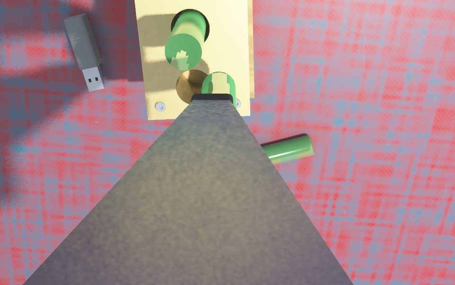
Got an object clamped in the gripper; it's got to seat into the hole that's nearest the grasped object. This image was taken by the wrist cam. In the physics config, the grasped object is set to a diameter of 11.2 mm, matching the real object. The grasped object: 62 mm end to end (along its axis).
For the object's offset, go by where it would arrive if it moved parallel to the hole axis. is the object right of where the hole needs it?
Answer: yes
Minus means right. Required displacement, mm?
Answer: 9 mm
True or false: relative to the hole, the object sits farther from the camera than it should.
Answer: False
